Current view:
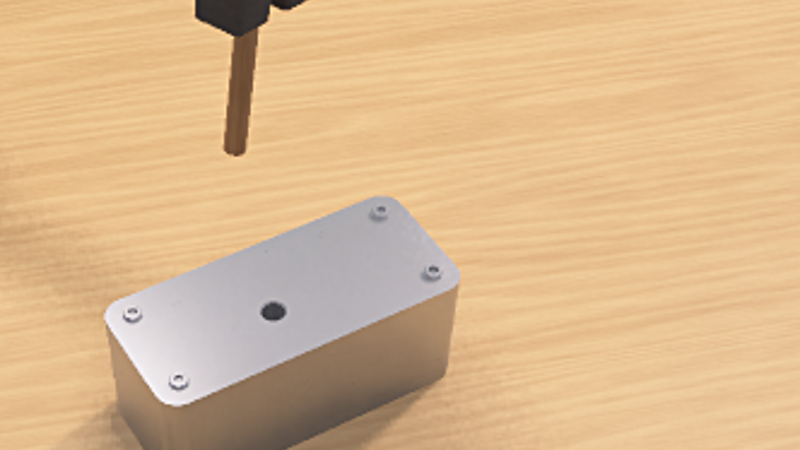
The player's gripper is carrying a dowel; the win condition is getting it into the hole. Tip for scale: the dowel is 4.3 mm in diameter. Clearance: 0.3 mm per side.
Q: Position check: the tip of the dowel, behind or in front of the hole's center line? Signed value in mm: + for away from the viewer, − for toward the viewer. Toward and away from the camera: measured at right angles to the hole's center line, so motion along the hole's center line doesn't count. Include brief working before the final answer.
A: Bottom at (234, 149), hole at (273, 311)
Gap along the axis ≈ 36.9 mm
Pushed straight in, it lands at (239, 289)
Its miss has a component of 22.7 px away from the viewer
Scale that way ≈ 3.57 px/mm
Offset = 22.7 / 3.57 = 6.4 mm
=> +6.4

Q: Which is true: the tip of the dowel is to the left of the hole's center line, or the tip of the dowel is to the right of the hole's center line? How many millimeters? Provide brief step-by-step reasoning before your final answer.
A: Bottom at (234, 149), hole at (273, 311)
Gap along the axis ≈ 36.9 mm
Pushed straight in, it lands at (239, 289)
Its miss has a component of 33.1 px to the left
Scale that way ≈ 4.86 px/mm
Offset = 33.1 / 4.86 = 6.8 mm
=> Left, 6.8 mm

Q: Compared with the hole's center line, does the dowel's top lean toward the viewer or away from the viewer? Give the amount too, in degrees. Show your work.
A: Bottom at (234, 149)
20 mm back along its center line: (244, 49)
If it were straight, that would be at (231, 60)
The difference has a component of 12.7 px away from the viewer
At about 3.66 px/mm, that's 12.7 / 3.66 = 3.5 mm
Its top leans asin(3.5 / 20) = 10° that way, so its bottom points toward the viewer
=> Away, 10°

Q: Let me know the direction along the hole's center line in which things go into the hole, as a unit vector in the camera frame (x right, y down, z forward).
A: [0.00, 0.56, 0.83]
